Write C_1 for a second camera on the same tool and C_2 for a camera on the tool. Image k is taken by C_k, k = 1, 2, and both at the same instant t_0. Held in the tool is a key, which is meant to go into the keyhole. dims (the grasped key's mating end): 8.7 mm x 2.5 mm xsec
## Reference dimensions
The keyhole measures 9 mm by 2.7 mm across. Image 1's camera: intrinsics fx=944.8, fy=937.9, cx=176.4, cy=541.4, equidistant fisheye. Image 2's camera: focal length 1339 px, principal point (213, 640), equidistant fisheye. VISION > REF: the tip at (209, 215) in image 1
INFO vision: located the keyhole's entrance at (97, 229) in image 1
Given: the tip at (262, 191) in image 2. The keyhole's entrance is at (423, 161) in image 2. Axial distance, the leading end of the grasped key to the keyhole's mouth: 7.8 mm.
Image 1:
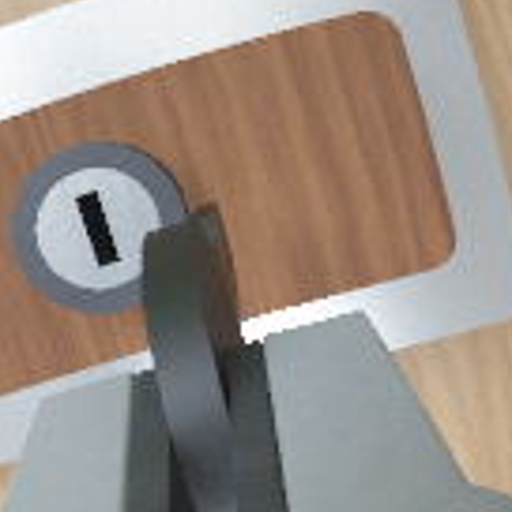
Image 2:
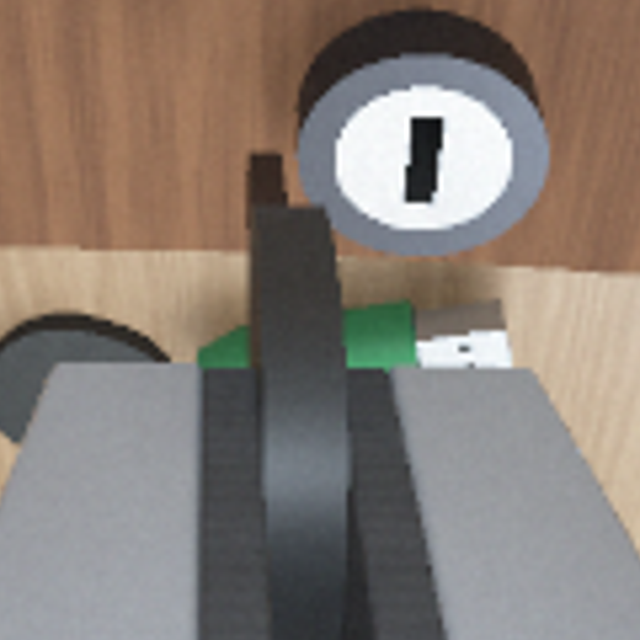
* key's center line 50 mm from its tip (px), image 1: (232, 489)
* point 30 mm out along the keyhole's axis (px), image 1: (58, 259)
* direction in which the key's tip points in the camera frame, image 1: [0.00, -0.65, 0.76]
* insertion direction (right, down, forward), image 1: [0.03, -0.41, 0.91]
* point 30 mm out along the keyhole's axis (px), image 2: (447, 422)
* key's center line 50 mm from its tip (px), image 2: (295, 590)
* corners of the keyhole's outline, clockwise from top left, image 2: (412, 116), (445, 118), (434, 204), (402, 202)
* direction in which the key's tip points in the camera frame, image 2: [0.00, -0.65, 0.76]
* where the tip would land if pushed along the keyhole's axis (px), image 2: (264, 135)
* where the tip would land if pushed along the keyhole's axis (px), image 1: (209, 210)
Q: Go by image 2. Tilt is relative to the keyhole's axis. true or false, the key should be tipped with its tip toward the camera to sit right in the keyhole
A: true
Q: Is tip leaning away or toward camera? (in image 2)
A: away
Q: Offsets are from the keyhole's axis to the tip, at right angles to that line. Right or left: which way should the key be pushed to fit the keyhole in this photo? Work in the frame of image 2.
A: It should be pushed to the right.
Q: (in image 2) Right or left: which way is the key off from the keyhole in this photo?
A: It's off to the left.
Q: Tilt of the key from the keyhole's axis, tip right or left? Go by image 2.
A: left
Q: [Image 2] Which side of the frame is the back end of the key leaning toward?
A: Right
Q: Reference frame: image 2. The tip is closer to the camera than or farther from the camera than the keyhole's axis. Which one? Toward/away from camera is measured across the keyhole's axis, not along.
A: closer
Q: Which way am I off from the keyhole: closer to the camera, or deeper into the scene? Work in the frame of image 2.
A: Closer to the camera.
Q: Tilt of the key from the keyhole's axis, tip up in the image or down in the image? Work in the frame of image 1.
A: up
